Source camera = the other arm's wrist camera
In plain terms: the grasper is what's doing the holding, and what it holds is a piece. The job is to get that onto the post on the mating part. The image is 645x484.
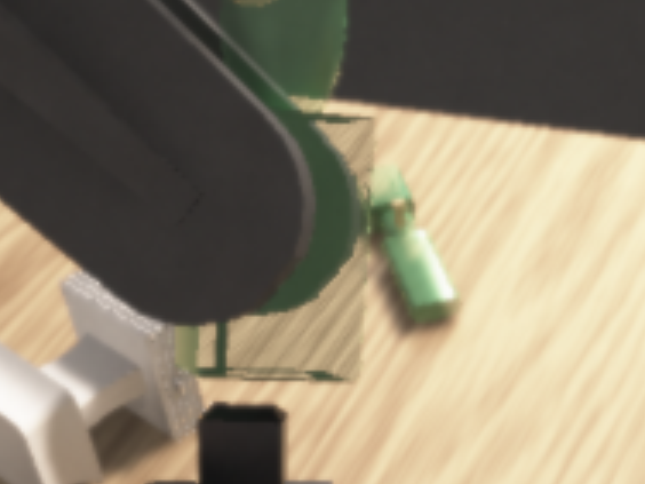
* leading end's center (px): (265, 374)
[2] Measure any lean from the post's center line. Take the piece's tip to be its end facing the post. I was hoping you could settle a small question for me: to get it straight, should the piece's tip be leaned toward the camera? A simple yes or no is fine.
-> No
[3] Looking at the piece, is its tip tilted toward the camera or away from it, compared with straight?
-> toward
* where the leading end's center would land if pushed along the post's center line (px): (265, 416)
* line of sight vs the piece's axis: 84°
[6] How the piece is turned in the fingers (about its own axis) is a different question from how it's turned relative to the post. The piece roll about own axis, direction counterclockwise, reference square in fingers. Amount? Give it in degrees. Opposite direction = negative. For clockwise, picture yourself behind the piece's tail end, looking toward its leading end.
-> 30
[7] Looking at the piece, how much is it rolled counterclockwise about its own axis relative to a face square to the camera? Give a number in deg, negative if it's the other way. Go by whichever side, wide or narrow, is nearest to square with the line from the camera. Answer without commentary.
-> 16
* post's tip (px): (243, 405)
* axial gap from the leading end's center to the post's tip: 4 mm
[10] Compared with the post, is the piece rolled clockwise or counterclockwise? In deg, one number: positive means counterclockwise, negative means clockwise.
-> 22
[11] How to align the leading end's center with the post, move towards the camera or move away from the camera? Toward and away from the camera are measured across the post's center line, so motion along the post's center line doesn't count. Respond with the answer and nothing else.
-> away
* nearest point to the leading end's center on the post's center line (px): (243, 364)
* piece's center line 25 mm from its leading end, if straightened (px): (266, 55)
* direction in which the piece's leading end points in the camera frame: [-0.06, 0.98, 0.17]
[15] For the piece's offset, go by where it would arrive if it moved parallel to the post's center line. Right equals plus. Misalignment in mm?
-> 2 mm
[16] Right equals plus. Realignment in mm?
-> -2 mm
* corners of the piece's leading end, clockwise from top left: (172, 366), (325, 370), (362, 383), (198, 379)
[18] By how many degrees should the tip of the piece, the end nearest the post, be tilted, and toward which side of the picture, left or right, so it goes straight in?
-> 3° to the right
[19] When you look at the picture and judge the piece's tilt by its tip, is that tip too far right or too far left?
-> The tip is too far left.
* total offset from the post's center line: 4 mm
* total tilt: 7°
